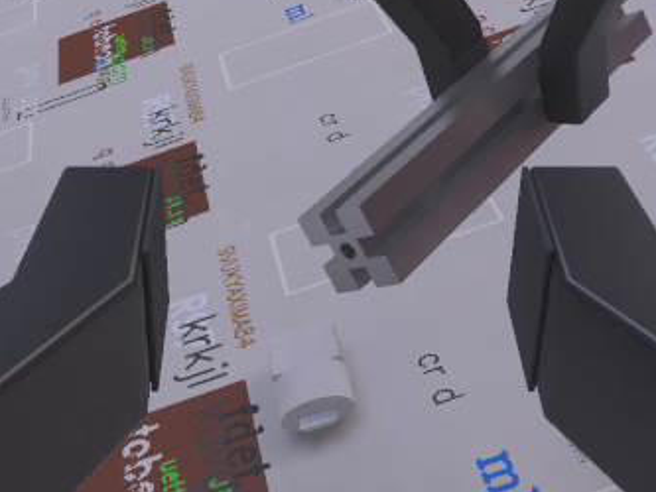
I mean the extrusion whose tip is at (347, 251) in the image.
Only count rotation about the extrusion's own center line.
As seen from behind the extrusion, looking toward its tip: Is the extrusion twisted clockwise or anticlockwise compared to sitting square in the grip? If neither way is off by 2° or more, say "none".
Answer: clockwise

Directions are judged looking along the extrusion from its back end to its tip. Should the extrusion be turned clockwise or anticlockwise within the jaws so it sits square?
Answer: anticlockwise
